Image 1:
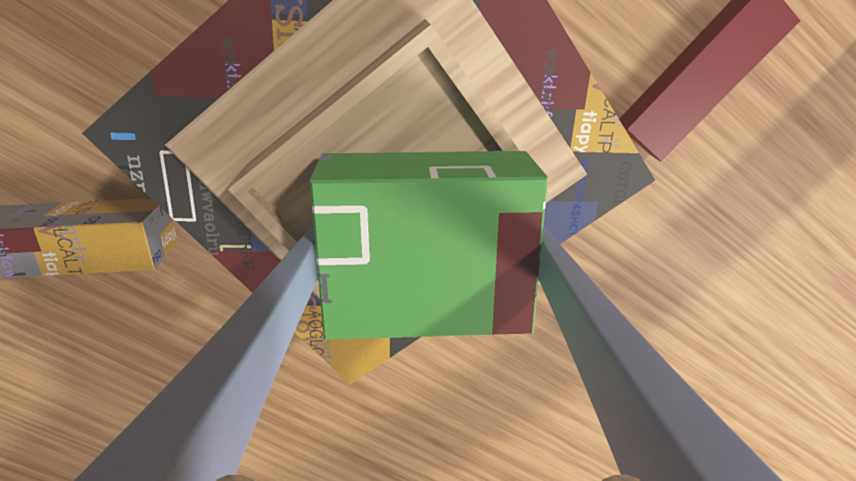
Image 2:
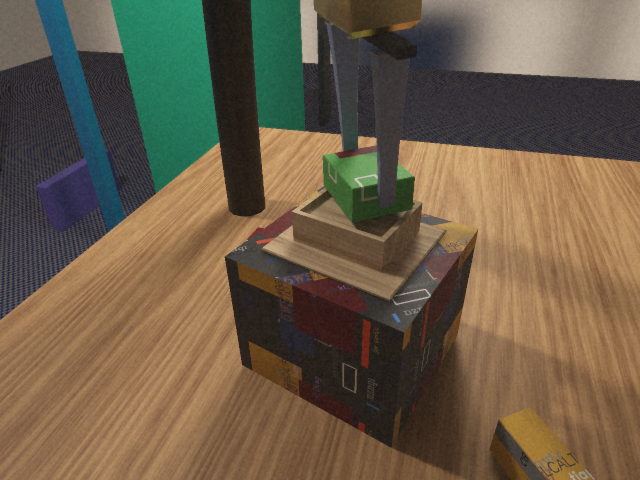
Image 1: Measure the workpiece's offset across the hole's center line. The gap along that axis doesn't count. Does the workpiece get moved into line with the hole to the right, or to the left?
left
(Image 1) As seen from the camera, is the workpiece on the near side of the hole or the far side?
far
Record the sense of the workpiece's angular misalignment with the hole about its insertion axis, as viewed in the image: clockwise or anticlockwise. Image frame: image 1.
clockwise
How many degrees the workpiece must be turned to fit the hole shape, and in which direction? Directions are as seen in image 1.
37° counterclockwise
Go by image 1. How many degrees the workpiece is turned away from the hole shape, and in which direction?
37° clockwise
